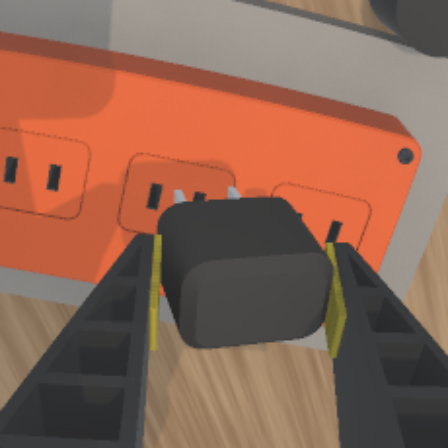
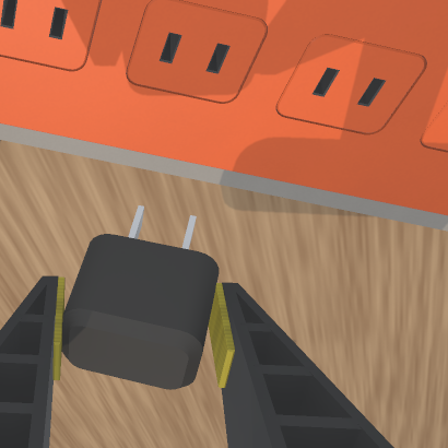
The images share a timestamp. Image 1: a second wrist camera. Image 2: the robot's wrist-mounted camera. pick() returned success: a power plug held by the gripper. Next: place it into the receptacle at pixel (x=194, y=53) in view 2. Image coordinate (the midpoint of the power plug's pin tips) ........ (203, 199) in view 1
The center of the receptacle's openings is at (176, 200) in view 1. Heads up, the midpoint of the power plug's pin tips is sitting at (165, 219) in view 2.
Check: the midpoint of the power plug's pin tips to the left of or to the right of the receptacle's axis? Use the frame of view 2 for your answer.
left

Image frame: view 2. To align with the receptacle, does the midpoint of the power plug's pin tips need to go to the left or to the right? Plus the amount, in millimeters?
8 mm right

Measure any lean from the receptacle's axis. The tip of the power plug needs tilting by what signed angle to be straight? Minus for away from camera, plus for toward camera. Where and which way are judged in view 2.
+4.2°

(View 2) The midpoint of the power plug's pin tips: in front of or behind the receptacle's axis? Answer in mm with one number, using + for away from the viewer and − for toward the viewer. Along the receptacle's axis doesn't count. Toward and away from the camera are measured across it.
+18

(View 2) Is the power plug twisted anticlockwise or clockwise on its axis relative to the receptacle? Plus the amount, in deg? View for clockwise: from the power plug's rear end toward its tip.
10.8° anticlockwise

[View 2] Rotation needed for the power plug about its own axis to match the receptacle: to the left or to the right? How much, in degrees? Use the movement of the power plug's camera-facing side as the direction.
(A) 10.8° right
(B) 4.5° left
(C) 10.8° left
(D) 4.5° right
A

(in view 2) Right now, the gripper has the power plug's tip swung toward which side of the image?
Right

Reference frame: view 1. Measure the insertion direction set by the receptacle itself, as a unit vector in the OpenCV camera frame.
[0.02, -0.53, 0.85]

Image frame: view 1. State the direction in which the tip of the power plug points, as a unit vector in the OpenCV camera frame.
[-0.17, -0.56, 0.81]

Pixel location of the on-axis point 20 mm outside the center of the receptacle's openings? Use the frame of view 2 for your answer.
(196, 101)

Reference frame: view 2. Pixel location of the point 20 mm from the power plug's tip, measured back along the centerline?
(149, 276)

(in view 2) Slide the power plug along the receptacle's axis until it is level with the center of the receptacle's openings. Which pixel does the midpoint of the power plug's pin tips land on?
(165, 115)

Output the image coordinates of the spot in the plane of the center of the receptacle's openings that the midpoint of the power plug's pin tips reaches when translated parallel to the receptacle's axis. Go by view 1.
(196, 138)
